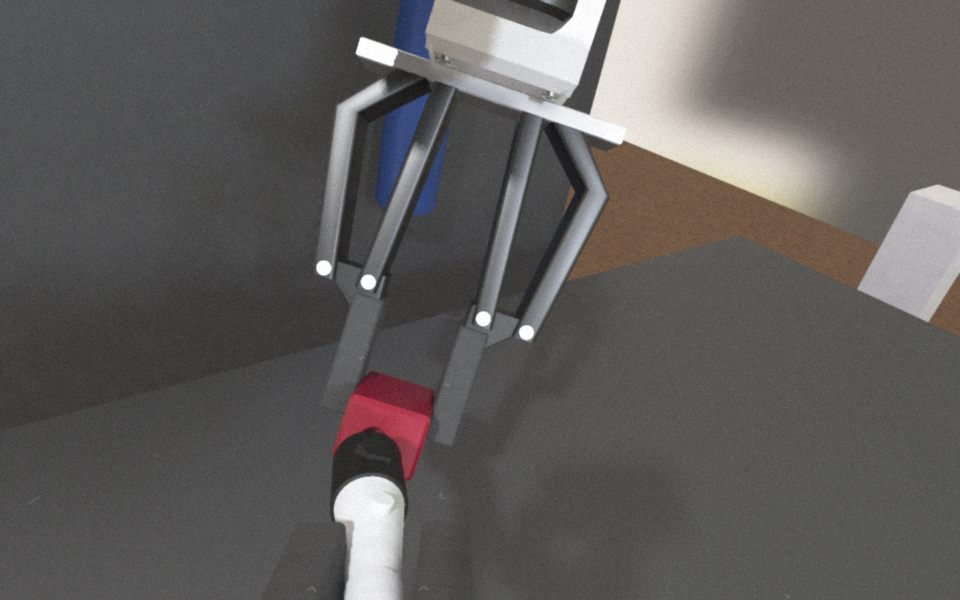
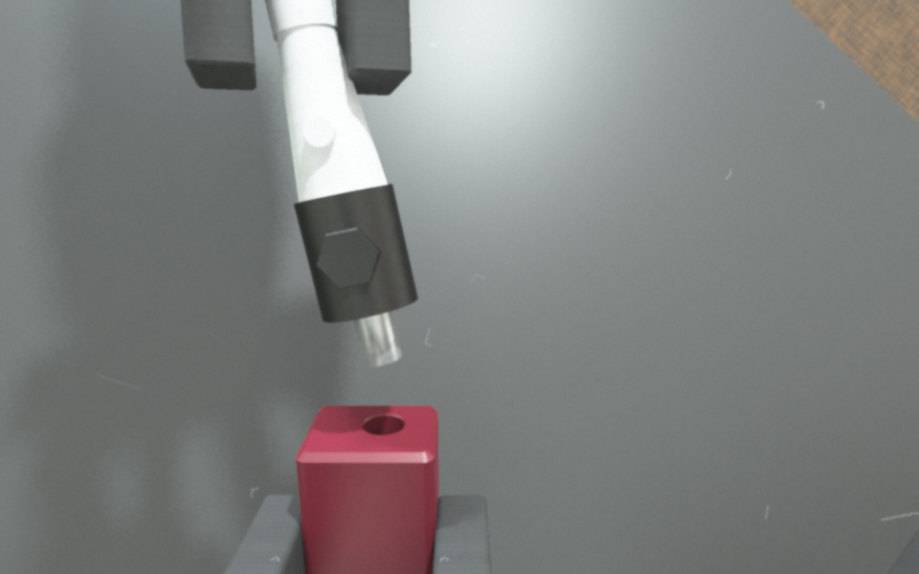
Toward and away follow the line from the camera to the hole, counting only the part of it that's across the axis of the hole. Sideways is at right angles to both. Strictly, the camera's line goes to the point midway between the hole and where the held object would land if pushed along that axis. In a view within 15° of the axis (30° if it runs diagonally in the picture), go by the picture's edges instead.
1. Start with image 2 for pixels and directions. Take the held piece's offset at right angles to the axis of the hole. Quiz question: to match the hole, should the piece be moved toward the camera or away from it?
Away from it
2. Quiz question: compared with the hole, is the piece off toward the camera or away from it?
Toward it
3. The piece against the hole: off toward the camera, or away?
toward the camera
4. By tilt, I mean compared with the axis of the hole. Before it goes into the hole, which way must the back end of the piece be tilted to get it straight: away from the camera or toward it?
The back end must be tilted 8° toward the camera.
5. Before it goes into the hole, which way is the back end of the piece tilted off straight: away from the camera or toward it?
The back end is tilted 8° away from the camera.
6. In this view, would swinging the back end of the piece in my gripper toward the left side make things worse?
Yes
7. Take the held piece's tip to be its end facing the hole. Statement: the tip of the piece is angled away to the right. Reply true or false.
true
